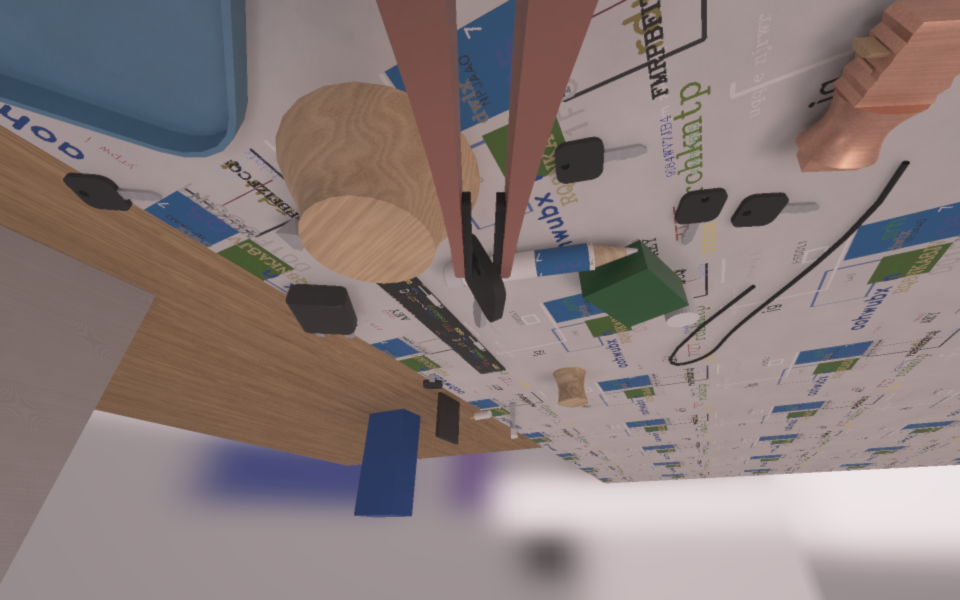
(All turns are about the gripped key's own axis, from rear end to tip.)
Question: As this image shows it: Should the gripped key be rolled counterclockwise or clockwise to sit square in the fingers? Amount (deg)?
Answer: 27° clockwise

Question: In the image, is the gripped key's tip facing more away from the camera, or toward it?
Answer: Away

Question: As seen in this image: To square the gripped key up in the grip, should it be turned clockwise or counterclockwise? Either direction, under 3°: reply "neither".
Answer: Clockwise

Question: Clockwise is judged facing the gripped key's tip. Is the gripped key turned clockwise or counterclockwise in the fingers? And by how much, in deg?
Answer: 27° clockwise

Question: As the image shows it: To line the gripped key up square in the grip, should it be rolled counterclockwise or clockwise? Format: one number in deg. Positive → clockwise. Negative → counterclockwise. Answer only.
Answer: 27
